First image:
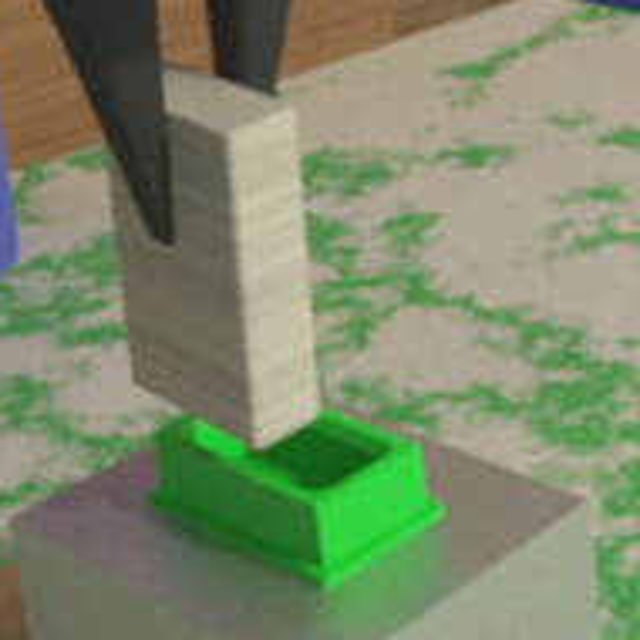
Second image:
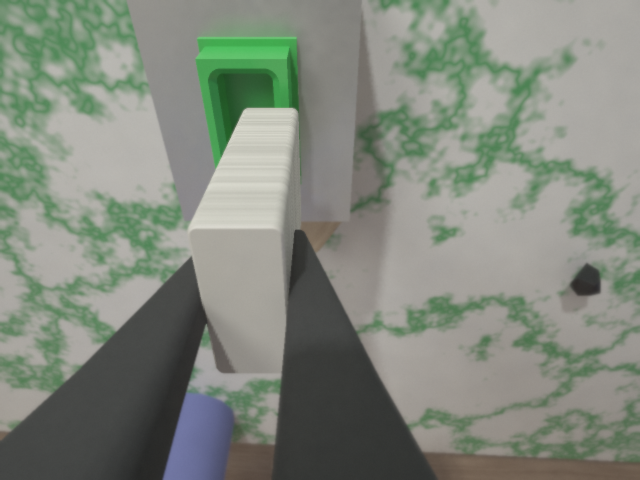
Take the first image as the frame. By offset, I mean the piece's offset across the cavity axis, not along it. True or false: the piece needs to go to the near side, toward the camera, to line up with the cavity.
False
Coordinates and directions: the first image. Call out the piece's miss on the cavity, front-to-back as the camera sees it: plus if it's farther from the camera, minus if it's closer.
-1 mm
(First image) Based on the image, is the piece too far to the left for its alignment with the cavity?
Yes
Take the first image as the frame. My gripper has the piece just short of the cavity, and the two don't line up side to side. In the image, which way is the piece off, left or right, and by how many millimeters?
Left, 9 mm
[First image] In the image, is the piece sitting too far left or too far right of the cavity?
Left
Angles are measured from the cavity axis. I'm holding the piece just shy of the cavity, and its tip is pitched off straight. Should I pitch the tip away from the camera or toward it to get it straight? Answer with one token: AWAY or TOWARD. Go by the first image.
TOWARD
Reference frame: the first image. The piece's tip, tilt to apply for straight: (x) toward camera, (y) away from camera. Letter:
x
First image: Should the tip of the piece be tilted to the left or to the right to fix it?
The tip should be tilted to the right.
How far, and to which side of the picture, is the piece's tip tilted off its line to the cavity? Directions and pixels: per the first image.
3° to the left
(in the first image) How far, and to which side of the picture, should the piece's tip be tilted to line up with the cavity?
3° to the right
